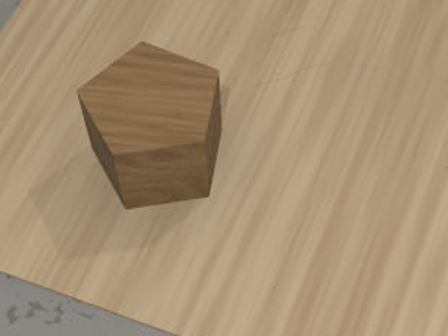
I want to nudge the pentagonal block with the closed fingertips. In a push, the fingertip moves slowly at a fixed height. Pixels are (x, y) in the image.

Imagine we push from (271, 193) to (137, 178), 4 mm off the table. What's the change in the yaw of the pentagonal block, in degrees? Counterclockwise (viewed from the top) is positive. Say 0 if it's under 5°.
-46
